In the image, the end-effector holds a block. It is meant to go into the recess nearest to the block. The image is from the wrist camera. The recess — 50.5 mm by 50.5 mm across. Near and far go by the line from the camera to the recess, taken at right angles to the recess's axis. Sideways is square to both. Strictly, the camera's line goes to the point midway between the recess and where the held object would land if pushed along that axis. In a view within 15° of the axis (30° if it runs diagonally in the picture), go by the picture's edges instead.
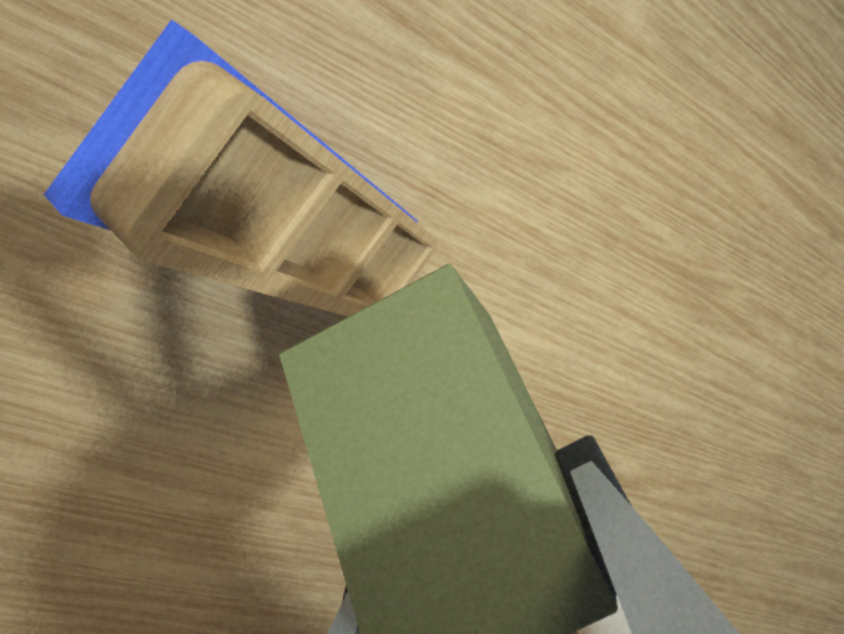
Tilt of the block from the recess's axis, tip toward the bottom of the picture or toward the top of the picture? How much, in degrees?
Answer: Up, 25 degrees

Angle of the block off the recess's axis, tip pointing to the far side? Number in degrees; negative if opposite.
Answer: 1

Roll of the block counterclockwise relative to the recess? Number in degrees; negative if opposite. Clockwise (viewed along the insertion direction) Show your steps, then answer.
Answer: Across its tip, its midline runs from (328, 367) to (470, 292)
Matched to the recess, that would run from (333, 368) to (468, 289)
So it's rolled about 7° clockwise
Final answer: -7

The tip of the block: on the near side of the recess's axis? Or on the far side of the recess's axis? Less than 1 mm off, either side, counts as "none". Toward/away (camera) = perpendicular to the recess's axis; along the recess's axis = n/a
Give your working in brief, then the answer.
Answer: Tip at (398, 330), recess at (257, 201)
Gap along the axis ≈ 90.9 mm
Pushed straight in, it lands at (220, 178)
Its miss has a component of 42.0 px to the near side
Scale that way ≈ 2.08 px/mm
Offset = 42.0 / 2.08 = 20.2 mm
Final answer: Near side

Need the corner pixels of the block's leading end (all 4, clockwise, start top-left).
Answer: (282, 351), (448, 263), (487, 314), (362, 379)

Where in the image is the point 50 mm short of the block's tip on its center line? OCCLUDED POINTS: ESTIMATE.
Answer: (468, 501)

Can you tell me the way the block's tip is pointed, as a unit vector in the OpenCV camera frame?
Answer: [-0.40, -0.82, 0.40]
